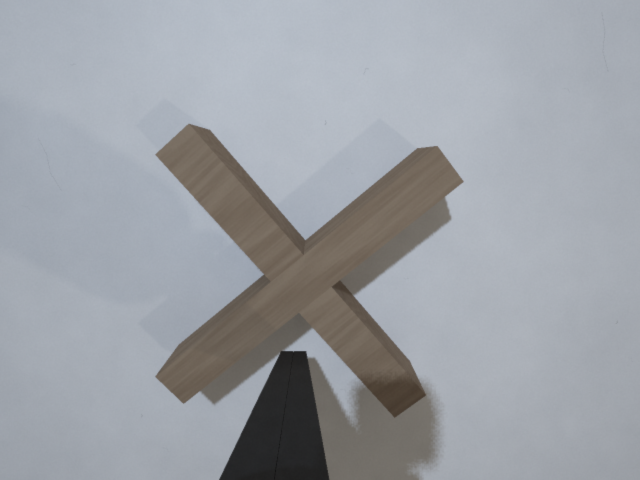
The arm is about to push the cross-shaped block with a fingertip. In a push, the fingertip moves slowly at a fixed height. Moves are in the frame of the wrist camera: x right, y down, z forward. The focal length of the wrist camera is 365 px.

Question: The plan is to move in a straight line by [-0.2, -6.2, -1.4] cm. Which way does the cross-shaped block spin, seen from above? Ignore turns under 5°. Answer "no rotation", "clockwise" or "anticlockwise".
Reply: clockwise

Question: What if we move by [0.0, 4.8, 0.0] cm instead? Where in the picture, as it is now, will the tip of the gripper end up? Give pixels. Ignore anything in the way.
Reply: [293, 453]

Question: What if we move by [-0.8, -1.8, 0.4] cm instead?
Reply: [279, 317]
